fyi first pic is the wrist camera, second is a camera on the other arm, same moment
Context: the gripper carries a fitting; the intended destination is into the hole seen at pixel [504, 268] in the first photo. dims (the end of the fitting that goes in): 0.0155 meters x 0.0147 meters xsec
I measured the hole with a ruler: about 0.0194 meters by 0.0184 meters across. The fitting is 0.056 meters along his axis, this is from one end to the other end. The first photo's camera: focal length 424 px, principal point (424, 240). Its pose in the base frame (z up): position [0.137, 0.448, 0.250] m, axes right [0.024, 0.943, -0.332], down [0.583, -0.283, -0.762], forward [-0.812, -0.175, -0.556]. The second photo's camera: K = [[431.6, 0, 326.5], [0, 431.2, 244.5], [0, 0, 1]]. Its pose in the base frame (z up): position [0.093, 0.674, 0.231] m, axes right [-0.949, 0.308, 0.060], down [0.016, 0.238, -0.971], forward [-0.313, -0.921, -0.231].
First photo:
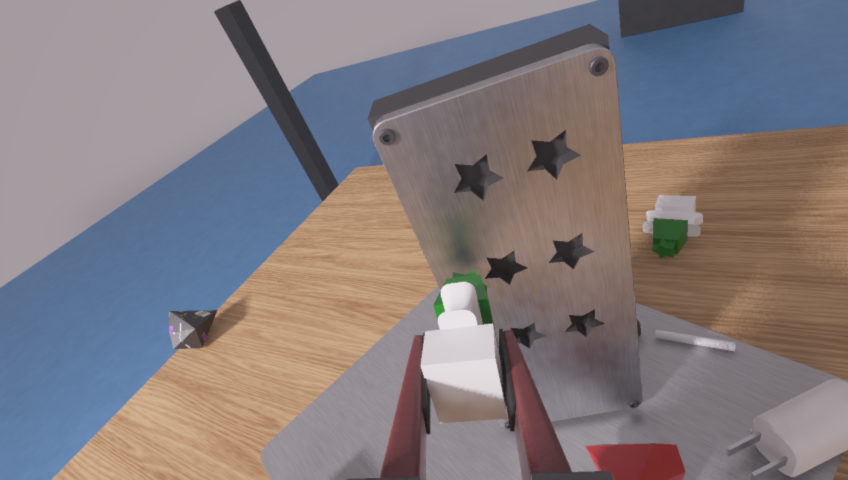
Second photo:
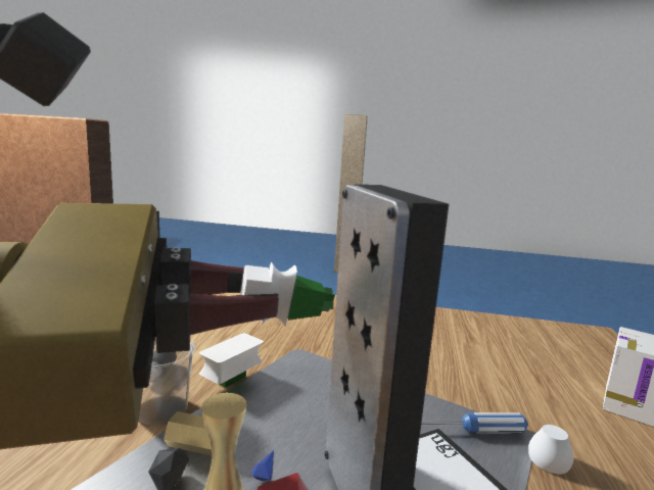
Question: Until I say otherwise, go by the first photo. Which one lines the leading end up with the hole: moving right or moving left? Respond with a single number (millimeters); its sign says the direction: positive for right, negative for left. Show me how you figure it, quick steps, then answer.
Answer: Leading end at (467, 282), hole at (504, 268)
Gap along the axis ≈ 7.6 mm
Pushed straight in, it lands at (466, 270)
Its miss has a component of 38.5 px left
Scale that way ≈ 2.36 px/mm
Offset = 38.5 / 2.36 = 16.3 mm
So: 16.3

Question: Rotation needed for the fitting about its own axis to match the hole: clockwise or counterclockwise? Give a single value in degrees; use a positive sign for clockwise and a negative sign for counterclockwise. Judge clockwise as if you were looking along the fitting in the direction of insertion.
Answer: -6

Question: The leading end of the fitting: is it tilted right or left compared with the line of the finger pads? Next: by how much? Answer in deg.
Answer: 4° right

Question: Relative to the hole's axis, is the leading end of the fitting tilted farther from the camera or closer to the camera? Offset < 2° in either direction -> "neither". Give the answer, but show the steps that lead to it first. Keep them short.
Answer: Leading end at (467, 282)
50 mm back along its center line: (465, 376)
If it were straight, that would be at (477, 388)
The difference has a component of 12.2 px closer to the camera
At about 1.93 px/mm, that's 12.2 / 1.93 = 6.3 mm
Its rear end leans asin(6.3 / 50) = 7° that way, so its leading end points farther from the camera
So: Farther

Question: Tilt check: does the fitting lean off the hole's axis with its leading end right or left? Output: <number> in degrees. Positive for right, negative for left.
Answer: 3

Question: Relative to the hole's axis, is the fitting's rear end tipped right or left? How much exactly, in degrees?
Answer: 3° left
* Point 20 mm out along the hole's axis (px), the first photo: (511, 301)
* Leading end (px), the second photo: (331, 300)
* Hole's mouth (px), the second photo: (350, 315)
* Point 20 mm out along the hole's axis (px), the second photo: (318, 317)
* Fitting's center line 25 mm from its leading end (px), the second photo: (293, 296)
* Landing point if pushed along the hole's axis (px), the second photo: (342, 300)

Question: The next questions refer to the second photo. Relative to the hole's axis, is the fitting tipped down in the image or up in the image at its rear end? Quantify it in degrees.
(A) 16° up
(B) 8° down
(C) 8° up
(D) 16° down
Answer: C
